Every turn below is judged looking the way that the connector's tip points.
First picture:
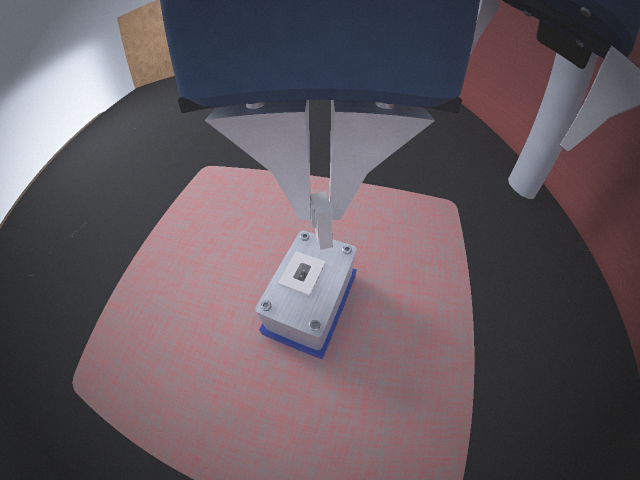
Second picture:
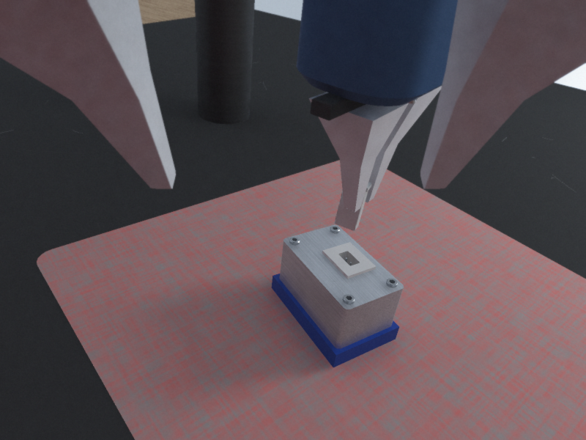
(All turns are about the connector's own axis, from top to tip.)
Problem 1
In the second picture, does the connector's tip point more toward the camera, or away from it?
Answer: Away

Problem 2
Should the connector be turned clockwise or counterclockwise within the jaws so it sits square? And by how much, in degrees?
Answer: Clockwise, 11 deg

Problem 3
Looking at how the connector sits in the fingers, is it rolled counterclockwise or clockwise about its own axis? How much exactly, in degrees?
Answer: Counterclockwise, 11 deg
